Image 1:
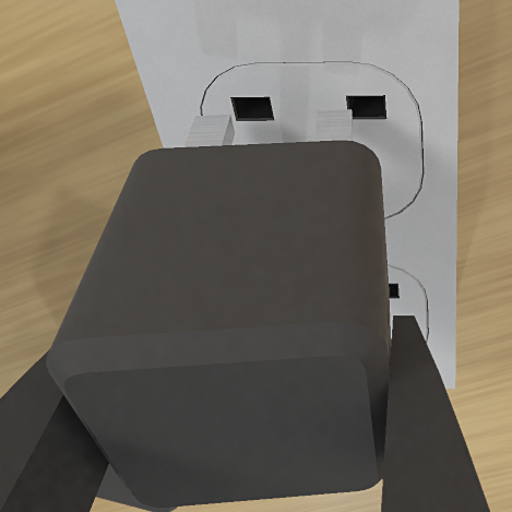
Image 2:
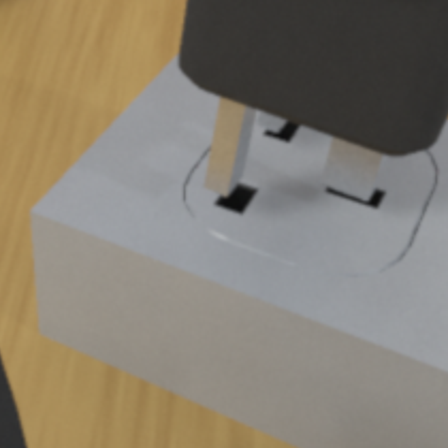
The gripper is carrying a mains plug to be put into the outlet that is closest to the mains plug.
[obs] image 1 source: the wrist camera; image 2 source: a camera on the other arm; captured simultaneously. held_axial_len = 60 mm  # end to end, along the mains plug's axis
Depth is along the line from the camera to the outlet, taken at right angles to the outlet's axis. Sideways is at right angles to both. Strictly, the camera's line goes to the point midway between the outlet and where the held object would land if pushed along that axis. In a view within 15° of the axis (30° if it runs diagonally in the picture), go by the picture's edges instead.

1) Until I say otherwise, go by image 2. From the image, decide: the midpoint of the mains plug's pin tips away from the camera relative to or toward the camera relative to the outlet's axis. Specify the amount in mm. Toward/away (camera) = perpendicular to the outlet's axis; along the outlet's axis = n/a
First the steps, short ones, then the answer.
Image 2: tip at (302, 171), outlet at (312, 177)
Image 1: tip at (284, 161), outlet at (316, 150)
Let g be the gap along the axis, d the offset away from image 2's camera, and s the offset to the right in image 2
s ≈ -1.8 mm
In image 2 it looks 0.7 mm out along the axis: 0.78 g + 0.62 d = 0.7
In image 1 it looks 3.9 mm out along the axis: 0.56 g - 0.44 d + 0.7 s = 3.9
Solving: g = 5.1 mm, d = -5.3 mm
=> toward, 5.3 mm
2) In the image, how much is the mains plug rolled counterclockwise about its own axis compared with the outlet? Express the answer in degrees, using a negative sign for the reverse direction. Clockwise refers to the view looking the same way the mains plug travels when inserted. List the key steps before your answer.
Across its tip, its midline runs from (238, 147) to (370, 197)
Matched to the outlet, that would run from (238, 148) to (371, 196)
So it's rolled about 1° clockwise
=> -1
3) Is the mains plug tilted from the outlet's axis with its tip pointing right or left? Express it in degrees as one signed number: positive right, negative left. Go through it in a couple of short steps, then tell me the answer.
Tip at (302, 171)
20 mm back along its center line: (331, 64)
If it were straight, that would be at (322, 67)
The difference has a component of 8.2 px right
At about 6.84 px/mm, that's 8.2 / 6.84 = 1.2 mm
Its rear end leans asin(1.2 / 20) = 3° that way, so its tip points left
=> -3
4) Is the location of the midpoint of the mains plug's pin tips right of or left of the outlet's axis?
left
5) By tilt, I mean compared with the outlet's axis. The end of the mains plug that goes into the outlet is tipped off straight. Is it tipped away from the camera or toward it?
toward
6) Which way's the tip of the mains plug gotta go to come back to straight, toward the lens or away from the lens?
Away
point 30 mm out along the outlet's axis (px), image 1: (290, 247)
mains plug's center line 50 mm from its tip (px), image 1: (250, 376)
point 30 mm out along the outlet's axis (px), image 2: (343, 22)
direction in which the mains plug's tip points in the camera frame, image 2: [-0.09, 0.79, 0.61]
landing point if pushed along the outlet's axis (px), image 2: (298, 195)
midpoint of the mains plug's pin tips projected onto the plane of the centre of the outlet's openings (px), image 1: (288, 147)
